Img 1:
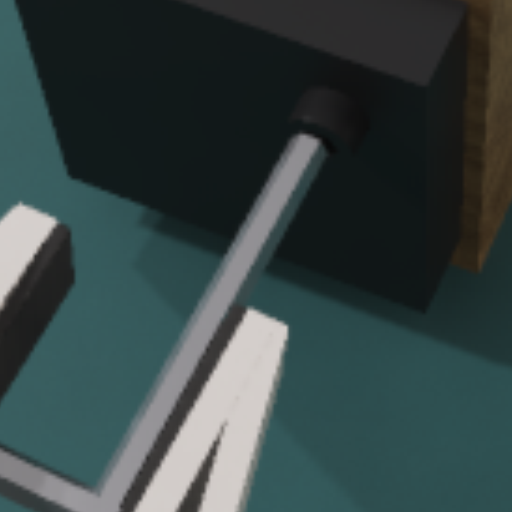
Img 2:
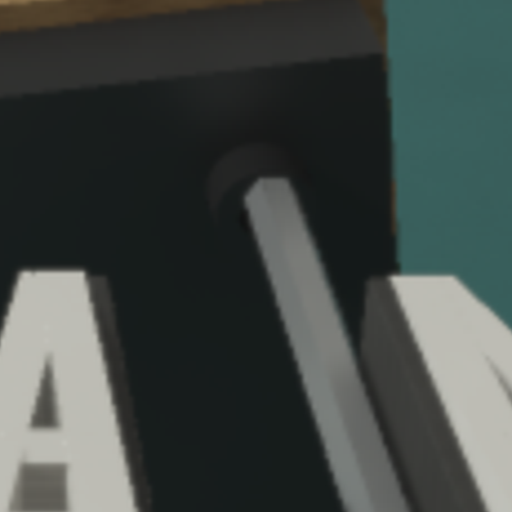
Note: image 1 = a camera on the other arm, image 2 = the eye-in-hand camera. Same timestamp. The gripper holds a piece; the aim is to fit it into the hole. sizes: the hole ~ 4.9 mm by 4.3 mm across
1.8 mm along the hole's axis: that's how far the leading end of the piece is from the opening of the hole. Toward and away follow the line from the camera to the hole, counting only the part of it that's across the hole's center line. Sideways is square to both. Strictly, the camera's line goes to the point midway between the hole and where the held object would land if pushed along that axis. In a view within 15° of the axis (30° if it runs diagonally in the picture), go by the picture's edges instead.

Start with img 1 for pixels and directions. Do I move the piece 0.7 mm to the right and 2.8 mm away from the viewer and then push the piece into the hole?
Not yet. Turn the piece 8° anticlockwise, as seen from its tail end. Then make that move, and slide it straight in.
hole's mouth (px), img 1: [318, 144]
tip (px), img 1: [310, 143]
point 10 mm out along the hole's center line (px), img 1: [277, 217]
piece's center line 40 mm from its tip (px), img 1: [126, 476]
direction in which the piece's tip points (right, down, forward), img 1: [0.37, -0.71, 0.60]
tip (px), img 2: [270, 197]
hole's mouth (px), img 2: [267, 217]
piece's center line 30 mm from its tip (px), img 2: [349, 422]
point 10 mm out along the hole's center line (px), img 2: [290, 283]
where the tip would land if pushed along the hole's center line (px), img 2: [266, 185]
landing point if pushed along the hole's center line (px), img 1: [318, 130]
